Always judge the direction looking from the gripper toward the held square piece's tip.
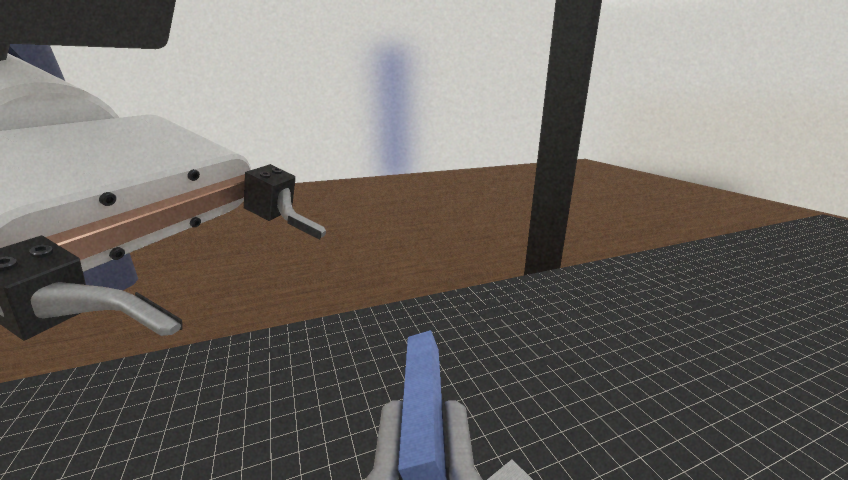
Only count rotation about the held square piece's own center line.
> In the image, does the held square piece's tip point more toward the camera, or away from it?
Away
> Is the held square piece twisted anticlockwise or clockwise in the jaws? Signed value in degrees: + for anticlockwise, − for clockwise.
19
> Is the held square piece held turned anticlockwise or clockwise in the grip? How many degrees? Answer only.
Anticlockwise, 19°
